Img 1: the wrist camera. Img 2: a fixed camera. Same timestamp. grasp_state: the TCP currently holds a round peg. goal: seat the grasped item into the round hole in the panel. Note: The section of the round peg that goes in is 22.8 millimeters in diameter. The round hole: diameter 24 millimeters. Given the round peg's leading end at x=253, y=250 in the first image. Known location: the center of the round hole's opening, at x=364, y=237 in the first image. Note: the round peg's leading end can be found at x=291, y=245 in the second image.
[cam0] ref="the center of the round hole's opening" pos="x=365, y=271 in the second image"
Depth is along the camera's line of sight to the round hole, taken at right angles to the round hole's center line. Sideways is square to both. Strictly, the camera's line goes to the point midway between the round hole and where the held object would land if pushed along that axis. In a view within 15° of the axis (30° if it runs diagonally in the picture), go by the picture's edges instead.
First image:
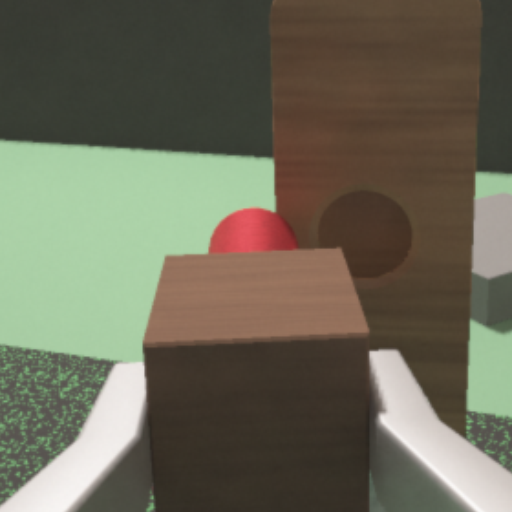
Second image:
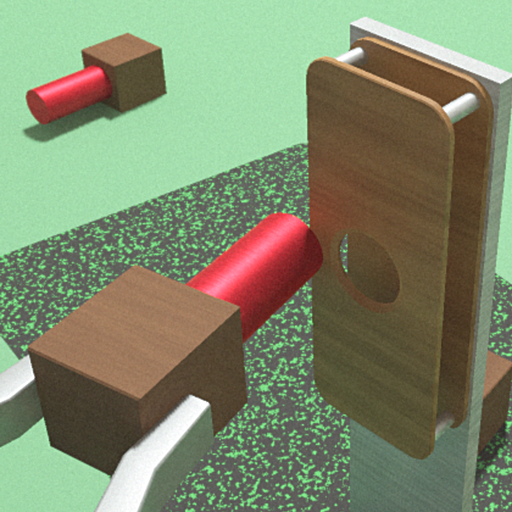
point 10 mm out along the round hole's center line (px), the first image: x=363, y=251
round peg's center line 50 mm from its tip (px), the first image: x=257, y=341
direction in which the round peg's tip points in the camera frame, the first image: [-0.06, -0.25, 0.97]
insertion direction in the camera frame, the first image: [0.12, -0.25, 0.96]
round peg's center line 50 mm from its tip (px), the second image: x=181, y=343
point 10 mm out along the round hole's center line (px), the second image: x=342, y=287
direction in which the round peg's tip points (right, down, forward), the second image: [0.43, -0.45, 0.78]
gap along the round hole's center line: 2.2 mm
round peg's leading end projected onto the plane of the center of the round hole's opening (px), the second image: x=296, y=241
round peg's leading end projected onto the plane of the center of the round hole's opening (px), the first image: x=255, y=247
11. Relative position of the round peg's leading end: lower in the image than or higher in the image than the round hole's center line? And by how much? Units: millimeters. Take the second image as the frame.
higher, 18.8 mm
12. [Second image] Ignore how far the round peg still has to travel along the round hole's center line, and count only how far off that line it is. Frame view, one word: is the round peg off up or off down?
up
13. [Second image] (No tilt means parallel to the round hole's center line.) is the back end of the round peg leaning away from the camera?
no
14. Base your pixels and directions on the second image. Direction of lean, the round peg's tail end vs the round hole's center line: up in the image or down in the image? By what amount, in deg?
down, 7.7 deg
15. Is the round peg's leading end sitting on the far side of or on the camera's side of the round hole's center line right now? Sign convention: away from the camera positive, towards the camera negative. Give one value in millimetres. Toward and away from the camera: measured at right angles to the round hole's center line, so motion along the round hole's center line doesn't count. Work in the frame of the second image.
+21.1
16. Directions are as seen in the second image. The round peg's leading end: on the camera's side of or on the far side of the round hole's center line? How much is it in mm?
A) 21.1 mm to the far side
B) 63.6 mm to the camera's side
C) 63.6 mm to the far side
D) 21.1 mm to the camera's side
A
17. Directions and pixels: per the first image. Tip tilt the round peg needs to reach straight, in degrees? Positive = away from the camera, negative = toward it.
-2.8°
